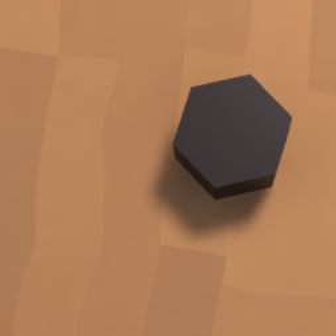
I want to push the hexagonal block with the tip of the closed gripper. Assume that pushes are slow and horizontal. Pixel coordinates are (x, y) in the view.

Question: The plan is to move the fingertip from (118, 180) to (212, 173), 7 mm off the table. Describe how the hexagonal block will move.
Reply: It slides, and turns counterclockwise by about 20° (seen from above).
